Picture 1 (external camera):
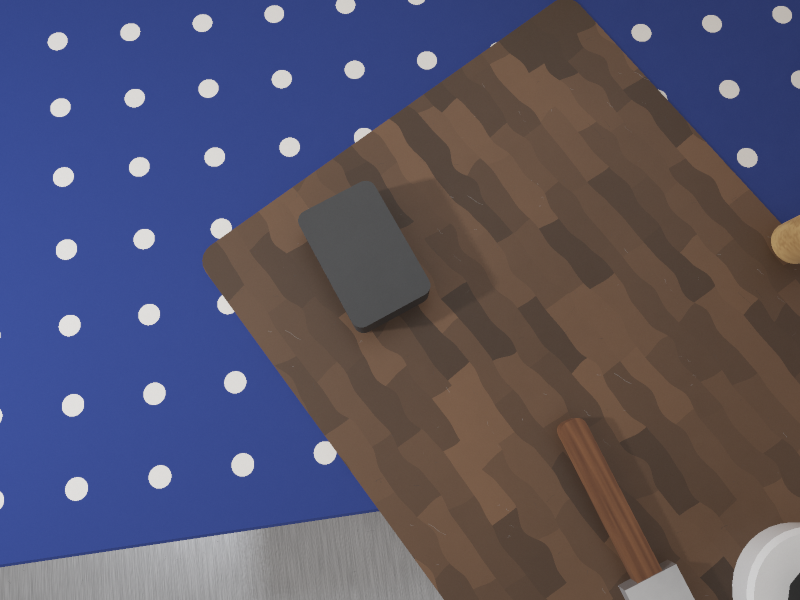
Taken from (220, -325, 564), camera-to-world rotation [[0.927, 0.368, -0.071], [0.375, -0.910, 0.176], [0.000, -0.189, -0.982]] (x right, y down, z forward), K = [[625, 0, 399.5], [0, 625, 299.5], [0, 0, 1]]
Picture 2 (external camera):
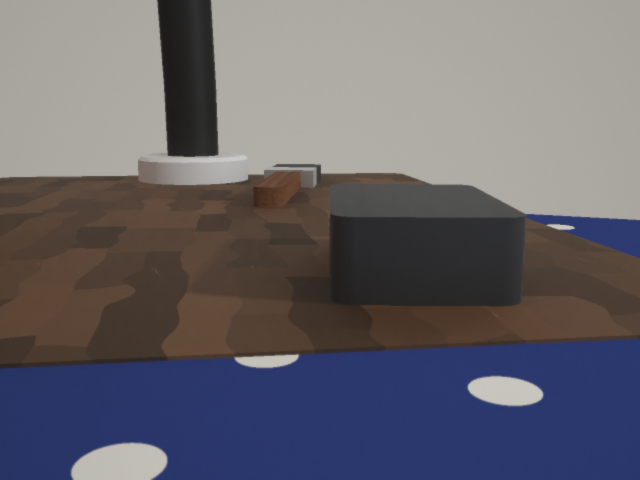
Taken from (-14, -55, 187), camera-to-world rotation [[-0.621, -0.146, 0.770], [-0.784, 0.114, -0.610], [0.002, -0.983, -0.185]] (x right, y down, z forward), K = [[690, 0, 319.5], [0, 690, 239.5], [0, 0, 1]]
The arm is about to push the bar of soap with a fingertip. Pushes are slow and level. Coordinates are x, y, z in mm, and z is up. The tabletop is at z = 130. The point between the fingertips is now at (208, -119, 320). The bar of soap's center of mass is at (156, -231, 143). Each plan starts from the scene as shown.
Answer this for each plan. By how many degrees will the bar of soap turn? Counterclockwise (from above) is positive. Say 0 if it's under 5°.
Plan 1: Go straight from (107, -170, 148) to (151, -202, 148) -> -14
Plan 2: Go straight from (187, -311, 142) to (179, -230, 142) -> 24
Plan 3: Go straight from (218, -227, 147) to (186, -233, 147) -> -14
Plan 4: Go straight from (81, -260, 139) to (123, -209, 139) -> -28
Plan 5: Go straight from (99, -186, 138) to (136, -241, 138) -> 24
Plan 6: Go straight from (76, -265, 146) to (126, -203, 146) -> -31
